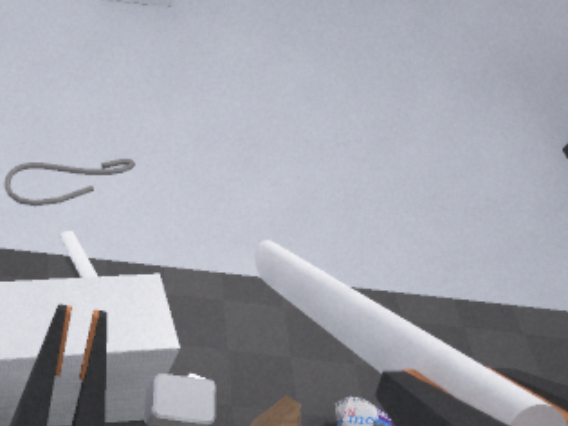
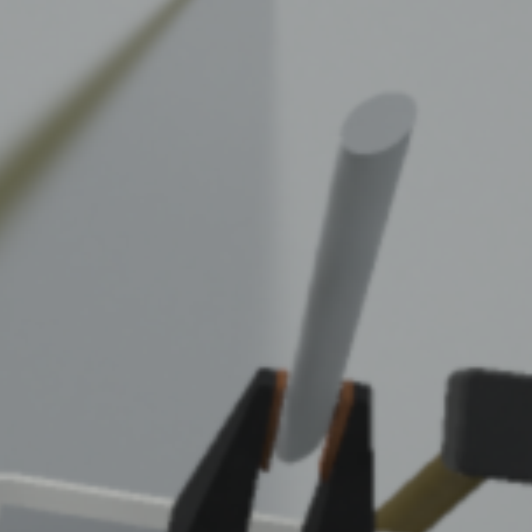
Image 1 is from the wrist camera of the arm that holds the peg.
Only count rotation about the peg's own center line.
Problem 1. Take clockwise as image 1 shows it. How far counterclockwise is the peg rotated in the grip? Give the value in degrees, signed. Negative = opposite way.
32
